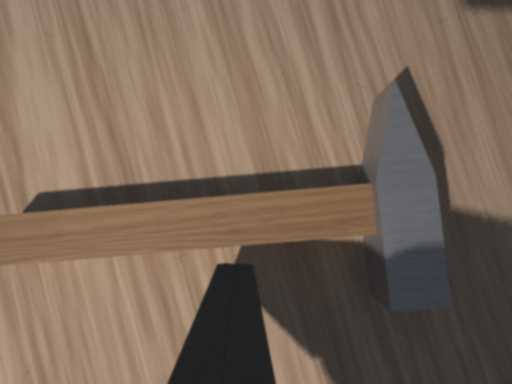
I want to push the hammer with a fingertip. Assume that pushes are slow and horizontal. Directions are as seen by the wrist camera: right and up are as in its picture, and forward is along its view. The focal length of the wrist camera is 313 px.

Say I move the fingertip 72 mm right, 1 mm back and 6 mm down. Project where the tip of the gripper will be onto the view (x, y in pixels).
(407, 287)

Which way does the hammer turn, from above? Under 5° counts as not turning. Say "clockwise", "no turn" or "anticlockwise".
anticlockwise
